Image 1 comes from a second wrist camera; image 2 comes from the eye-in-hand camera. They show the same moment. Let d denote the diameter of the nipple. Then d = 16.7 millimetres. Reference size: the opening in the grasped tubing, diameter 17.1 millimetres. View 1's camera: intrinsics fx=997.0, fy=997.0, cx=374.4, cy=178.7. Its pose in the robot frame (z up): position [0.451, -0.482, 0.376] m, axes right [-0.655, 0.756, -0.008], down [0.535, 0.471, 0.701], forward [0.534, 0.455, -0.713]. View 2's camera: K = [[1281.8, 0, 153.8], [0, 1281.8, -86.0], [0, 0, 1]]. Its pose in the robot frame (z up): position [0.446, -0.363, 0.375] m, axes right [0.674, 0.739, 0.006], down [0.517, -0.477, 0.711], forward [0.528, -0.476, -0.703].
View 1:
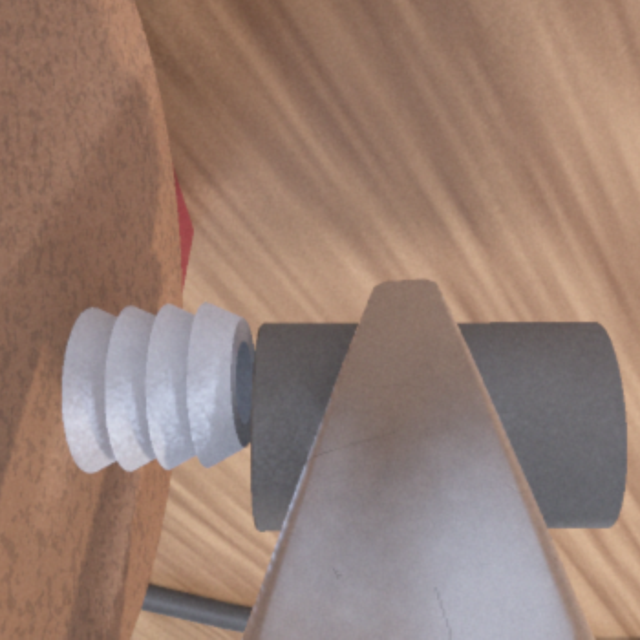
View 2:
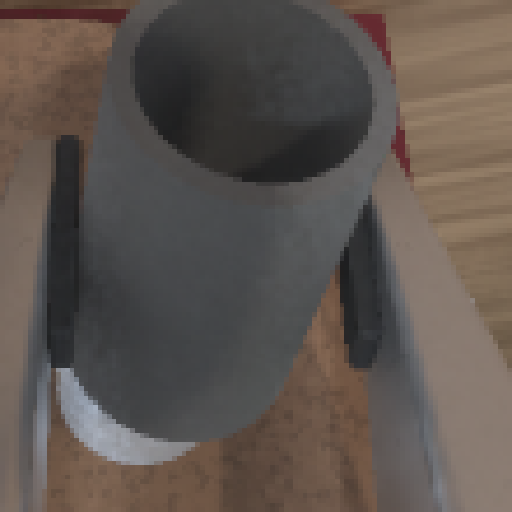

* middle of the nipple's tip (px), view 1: [244, 382]
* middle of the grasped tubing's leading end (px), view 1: [259, 424]
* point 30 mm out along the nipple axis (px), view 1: [540, 368]
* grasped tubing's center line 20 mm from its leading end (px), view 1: [455, 423]
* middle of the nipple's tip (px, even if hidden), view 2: [144, 302]
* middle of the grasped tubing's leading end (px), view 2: [177, 329]
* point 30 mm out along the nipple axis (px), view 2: [152, 104]
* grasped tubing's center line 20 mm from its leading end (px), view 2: [216, 201]
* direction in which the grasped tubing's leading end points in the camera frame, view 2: [-0.14, 0.72, 0.68]
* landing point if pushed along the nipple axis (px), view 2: [176, 336]
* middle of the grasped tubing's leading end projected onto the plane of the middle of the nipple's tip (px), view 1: [246, 425]
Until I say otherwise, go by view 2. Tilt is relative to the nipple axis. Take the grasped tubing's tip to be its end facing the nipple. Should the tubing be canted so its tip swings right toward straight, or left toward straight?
Right
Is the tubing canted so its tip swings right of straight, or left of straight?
Left
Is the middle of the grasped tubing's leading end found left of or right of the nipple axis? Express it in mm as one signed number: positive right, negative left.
3.1
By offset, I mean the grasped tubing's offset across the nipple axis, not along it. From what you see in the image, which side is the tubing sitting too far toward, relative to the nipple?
The right
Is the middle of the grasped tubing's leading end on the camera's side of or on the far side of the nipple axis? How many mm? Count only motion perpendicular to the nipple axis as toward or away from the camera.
3.1 mm to the camera's side
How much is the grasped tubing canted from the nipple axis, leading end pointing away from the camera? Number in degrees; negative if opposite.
-2
